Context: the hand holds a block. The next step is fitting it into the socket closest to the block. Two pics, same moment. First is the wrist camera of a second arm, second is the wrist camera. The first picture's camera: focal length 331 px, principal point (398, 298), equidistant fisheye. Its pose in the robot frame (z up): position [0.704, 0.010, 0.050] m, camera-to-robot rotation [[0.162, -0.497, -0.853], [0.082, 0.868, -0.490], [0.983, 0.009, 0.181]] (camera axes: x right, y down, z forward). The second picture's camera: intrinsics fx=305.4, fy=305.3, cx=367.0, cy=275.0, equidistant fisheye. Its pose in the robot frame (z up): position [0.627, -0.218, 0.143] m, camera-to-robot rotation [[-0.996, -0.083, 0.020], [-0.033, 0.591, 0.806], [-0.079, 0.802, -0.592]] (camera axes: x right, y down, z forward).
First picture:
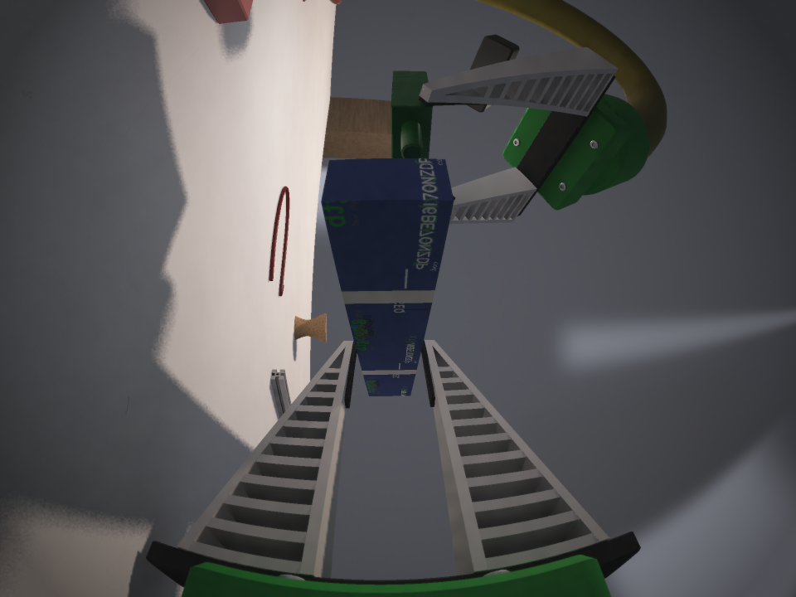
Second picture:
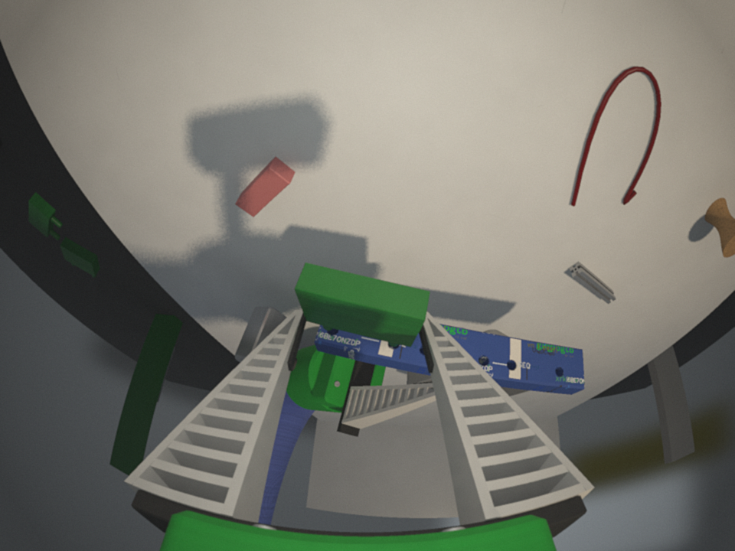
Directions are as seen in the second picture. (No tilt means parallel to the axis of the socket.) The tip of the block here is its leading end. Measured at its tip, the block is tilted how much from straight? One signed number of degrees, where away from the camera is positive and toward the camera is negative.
+2°

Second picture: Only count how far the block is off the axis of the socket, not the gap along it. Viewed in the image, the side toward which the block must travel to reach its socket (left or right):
Right

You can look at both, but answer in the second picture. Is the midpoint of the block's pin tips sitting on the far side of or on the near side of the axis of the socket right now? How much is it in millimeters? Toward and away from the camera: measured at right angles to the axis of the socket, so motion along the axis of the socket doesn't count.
Near side, 2.7 mm

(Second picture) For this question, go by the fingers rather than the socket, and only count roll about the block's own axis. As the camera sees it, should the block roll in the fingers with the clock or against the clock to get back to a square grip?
against the clock

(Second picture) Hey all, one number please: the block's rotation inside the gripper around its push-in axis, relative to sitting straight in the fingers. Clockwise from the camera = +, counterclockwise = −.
14°
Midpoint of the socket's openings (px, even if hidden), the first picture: (402, 225)
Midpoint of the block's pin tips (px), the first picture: (410, 198)
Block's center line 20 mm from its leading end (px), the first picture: (409, 163)
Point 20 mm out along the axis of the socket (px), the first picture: (400, 183)
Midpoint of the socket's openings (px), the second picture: (362, 336)
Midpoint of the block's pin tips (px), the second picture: (360, 333)
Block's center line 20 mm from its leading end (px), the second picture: (361, 319)
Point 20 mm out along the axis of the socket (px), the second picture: (363, 322)
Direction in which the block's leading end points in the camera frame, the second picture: [-0.03, 0.51, 0.86]
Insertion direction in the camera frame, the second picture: [-0.03, 0.54, 0.84]
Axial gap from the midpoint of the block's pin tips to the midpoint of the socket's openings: 11.5 mm
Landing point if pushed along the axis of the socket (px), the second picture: (360, 341)
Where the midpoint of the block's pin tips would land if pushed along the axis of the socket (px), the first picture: (412, 224)
